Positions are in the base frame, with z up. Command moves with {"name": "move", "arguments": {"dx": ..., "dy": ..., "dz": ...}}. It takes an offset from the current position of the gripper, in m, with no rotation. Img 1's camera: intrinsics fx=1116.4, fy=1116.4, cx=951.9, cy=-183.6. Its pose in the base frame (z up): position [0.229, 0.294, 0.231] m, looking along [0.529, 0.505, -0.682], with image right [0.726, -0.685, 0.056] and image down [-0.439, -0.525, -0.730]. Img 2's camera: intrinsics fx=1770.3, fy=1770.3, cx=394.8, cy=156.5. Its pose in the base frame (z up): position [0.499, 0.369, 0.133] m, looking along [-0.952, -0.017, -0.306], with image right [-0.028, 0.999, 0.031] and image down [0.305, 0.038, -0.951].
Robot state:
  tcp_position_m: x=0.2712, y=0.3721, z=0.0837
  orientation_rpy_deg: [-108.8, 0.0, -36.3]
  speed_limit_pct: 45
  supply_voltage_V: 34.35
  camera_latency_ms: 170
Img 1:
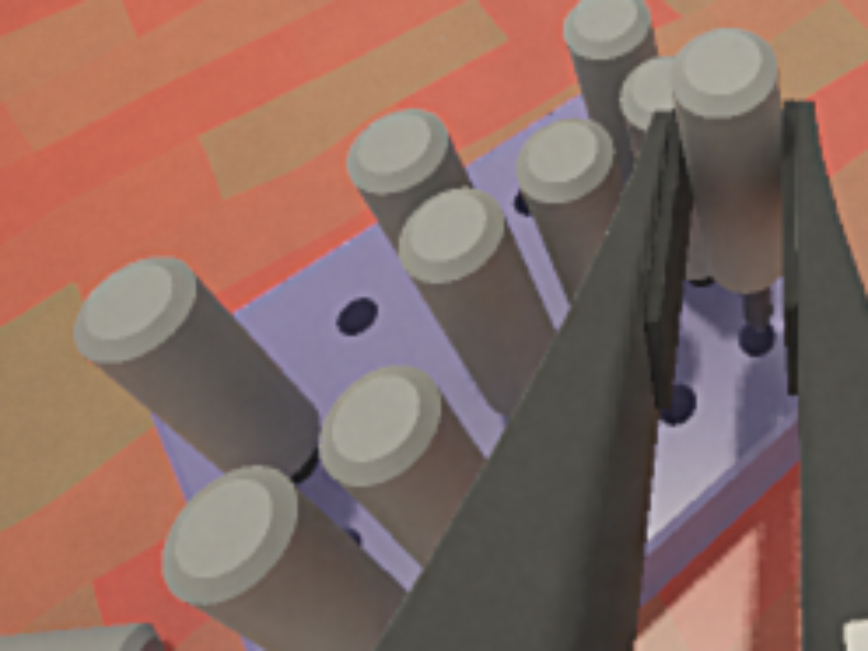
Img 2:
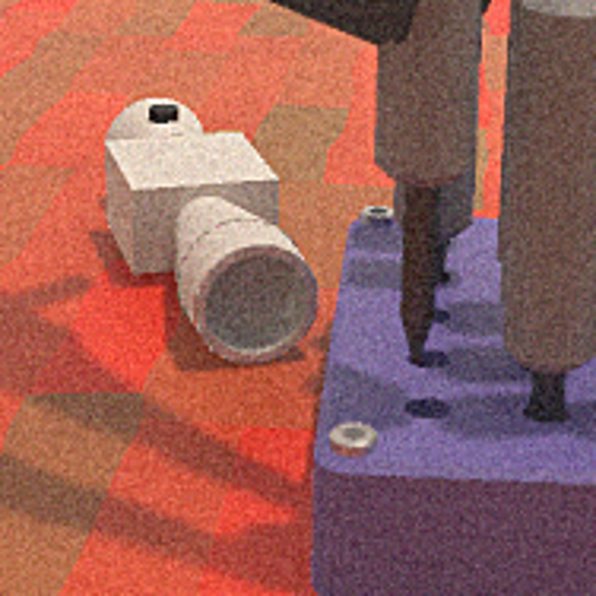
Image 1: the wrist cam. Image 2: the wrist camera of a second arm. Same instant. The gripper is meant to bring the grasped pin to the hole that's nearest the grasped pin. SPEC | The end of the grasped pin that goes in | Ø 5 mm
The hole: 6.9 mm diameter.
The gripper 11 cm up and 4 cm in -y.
{"name": "move", "arguments": {"dx": 0.0000, "dy": -0.0400, "dz": 0.1100}}
